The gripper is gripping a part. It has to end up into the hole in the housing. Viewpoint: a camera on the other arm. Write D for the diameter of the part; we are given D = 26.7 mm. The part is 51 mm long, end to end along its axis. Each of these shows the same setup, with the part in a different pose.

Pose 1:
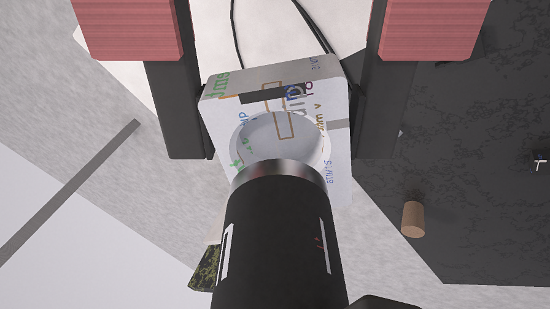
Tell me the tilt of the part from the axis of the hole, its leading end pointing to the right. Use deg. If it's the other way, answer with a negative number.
-0.1
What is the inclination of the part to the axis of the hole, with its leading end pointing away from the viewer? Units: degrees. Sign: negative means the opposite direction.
+0.1
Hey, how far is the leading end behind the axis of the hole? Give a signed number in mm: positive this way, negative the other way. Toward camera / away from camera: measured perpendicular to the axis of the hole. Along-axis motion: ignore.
0

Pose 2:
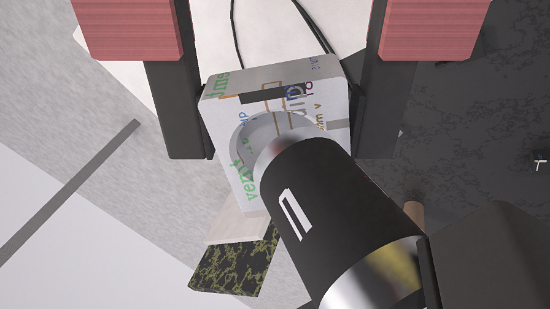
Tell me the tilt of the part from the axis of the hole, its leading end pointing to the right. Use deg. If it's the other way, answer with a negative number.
-21.9
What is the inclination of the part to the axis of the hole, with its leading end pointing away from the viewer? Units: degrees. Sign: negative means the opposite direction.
+0.8
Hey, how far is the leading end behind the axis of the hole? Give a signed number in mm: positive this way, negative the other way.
-1

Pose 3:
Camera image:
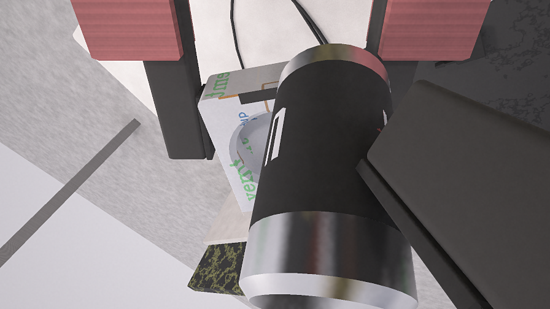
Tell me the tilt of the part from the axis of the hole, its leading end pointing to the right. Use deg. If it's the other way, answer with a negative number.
+10.3
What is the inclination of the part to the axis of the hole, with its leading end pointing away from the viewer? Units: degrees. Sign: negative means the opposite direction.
-12.8
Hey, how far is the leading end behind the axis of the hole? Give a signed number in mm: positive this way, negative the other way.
-24

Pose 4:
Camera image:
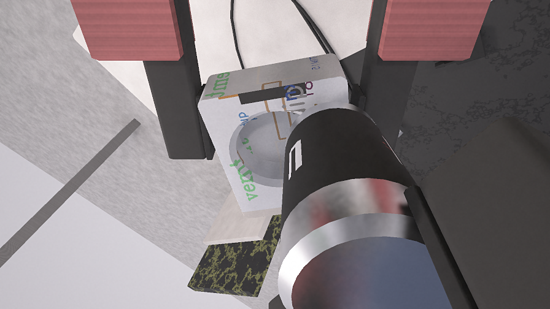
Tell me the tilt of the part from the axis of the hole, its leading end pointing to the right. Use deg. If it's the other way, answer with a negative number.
+1.1
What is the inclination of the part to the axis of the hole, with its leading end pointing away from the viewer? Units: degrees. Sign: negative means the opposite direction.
+13.5
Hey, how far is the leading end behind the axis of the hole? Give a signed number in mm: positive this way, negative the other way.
-5

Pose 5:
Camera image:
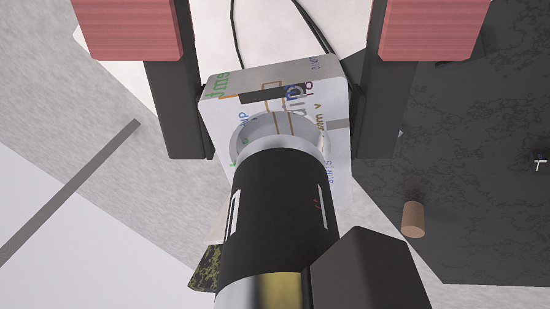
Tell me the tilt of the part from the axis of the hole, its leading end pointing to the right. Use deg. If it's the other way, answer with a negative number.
0.0
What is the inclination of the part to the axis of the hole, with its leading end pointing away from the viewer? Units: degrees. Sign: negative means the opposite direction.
0.0
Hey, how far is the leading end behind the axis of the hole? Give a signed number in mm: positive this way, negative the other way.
0

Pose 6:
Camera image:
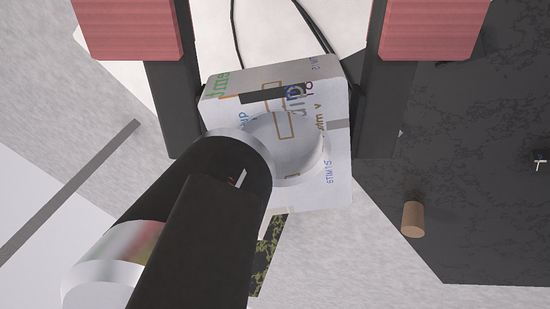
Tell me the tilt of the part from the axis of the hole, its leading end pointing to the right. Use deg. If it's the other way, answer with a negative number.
+11.1
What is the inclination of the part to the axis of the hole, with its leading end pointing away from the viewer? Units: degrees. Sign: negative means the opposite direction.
+11.4

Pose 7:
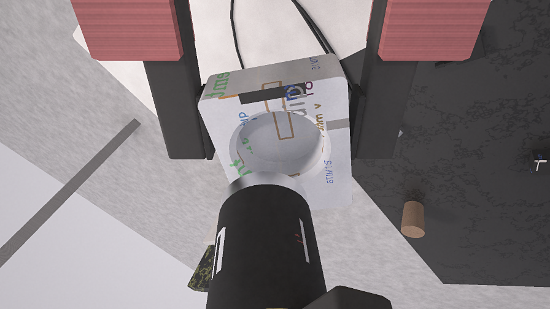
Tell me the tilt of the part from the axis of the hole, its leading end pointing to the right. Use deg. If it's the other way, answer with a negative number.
-3.0
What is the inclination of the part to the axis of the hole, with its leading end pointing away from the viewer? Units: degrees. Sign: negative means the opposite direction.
+5.4
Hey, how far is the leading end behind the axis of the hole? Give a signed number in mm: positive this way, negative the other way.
+11
